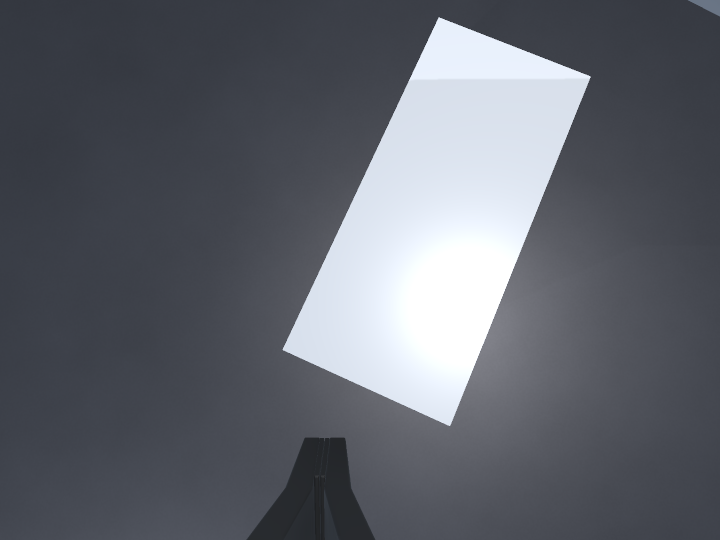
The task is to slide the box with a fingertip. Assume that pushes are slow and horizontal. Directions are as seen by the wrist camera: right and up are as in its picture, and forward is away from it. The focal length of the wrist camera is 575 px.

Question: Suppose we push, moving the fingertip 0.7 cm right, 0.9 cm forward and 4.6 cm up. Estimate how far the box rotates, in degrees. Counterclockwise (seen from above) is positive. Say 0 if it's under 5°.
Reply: -14

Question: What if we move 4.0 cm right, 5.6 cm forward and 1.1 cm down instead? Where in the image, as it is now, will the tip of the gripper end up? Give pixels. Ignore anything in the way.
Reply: [447, 452]

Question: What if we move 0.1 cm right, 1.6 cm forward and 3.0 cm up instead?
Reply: [333, 356]

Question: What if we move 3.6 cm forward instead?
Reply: [332, 438]

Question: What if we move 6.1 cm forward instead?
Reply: [335, 419]

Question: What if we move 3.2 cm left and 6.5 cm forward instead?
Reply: [250, 416]
